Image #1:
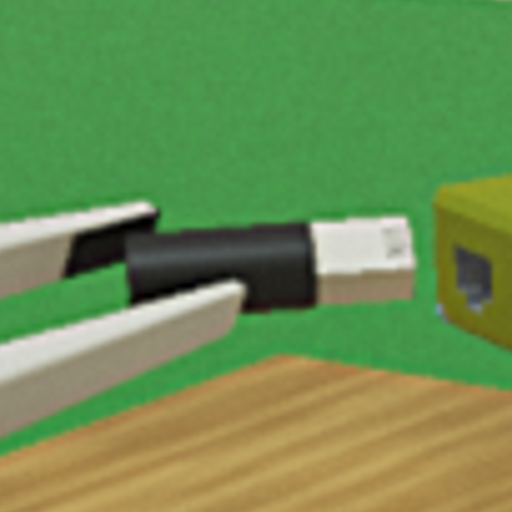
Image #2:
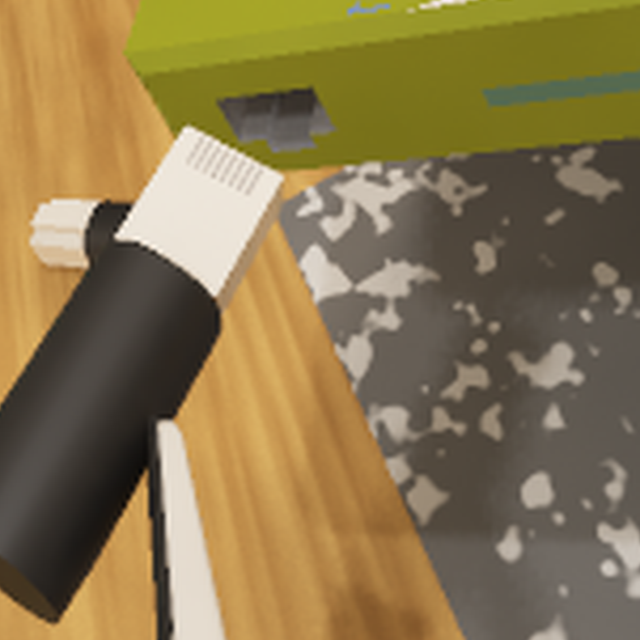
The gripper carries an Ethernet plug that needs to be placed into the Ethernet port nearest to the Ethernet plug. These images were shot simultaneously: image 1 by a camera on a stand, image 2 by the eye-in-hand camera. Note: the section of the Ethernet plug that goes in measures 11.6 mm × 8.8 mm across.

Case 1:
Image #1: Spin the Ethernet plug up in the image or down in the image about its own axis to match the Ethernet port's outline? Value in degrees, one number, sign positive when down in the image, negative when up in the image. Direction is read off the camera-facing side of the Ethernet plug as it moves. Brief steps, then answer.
Across its tip, its midline runs from x=409, y=279 to x=410, y=236
Matched to the Ethernet port, that would run from x=410, y=285 to x=409, y=230
So it's rolled about 27° down in the image
Answer: -27
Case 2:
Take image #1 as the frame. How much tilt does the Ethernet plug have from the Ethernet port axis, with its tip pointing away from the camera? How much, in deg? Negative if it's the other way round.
-19
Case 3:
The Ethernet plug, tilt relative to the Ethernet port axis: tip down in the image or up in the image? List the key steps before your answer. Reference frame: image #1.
Tip at x=410, y=257
30 mm back along its center line: x=218, y=271
If it were straight, that would be at x=233, y=288
The difference has a component of 19.2 px up in the image
At about 6.51 px/mm, that's 19.2 / 6.51 = 2.9 mm
Its rear end leans asin(2.9 / 30) = 6° that way, so its tip points down in the image
Answer: Down
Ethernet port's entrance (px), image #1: x=473, y=273
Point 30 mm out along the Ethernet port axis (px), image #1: x=298, y=304
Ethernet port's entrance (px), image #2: x=275, y=115
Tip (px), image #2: x=234, y=165
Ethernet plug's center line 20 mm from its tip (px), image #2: x=138, y=327
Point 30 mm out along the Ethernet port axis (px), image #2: x=227, y=361
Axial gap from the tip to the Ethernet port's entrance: 10.1 mm
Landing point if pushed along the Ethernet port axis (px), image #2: x=249, y=93
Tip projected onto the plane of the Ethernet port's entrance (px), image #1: x=468, y=248
